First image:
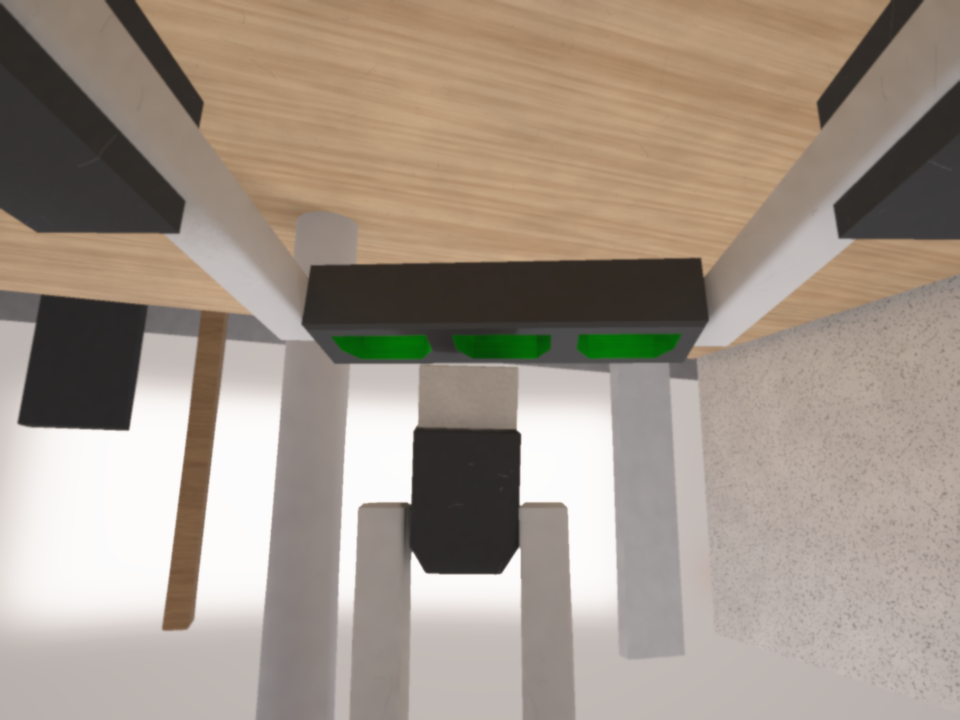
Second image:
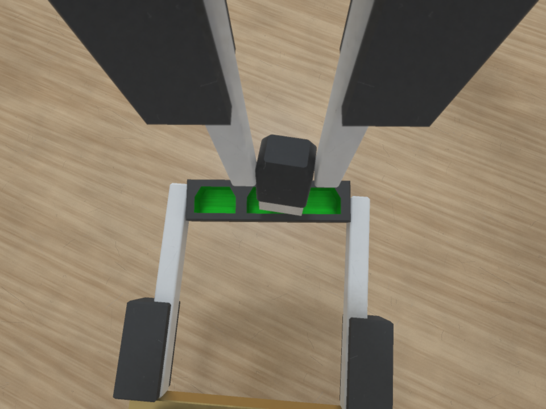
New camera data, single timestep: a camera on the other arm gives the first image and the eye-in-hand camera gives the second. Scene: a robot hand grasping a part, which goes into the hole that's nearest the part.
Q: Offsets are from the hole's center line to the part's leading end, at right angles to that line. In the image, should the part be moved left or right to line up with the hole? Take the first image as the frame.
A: Right
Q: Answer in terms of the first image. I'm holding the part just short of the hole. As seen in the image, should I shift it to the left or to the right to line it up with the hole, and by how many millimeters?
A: To the right, 8 mm
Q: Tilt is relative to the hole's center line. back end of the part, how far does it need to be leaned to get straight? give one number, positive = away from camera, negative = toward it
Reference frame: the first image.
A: -21°
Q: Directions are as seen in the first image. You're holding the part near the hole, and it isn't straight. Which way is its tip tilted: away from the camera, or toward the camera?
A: toward
